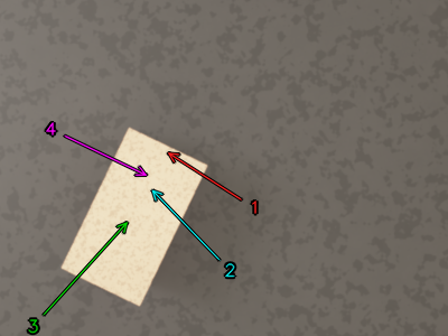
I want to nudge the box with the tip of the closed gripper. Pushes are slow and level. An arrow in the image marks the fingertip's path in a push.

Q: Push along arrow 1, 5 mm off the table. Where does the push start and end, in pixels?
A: From [241, 199] to [169, 153]

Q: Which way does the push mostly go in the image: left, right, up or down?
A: left

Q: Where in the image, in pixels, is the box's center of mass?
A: [136, 212]

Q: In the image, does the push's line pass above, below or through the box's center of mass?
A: Above it

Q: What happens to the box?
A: It slides, and turns counterclockwise by about 35° (seen from above).
